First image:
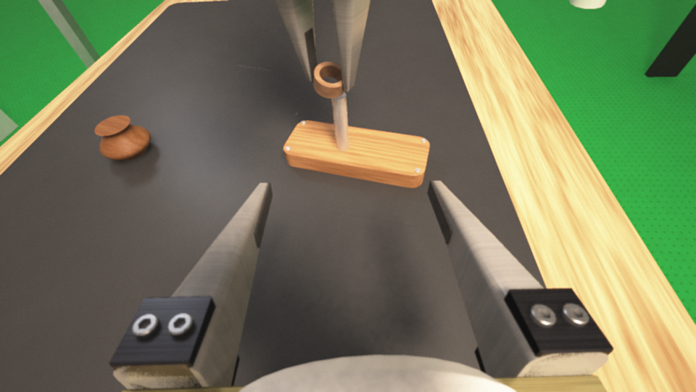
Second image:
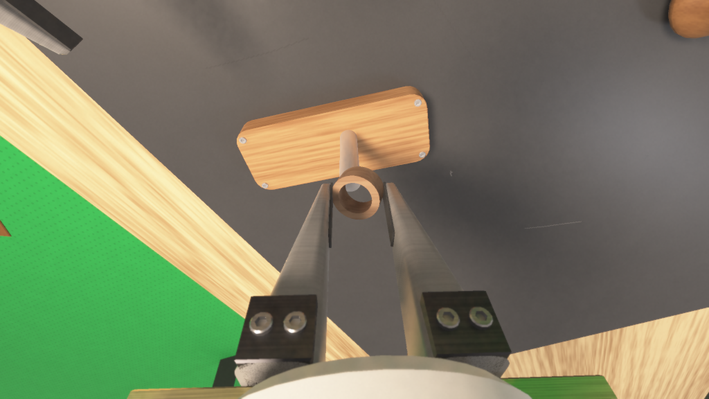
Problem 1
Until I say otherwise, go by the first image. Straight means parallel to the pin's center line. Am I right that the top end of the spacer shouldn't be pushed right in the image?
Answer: Yes
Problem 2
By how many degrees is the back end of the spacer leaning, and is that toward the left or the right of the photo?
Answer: 10.1°, toward the right.
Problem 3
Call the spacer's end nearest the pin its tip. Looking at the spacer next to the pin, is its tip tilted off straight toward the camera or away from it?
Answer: Its tip is tilted off away from the camera.
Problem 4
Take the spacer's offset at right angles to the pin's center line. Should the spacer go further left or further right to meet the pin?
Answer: right
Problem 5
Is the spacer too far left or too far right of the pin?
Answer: left
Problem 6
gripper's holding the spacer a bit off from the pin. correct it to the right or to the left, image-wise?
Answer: to the right
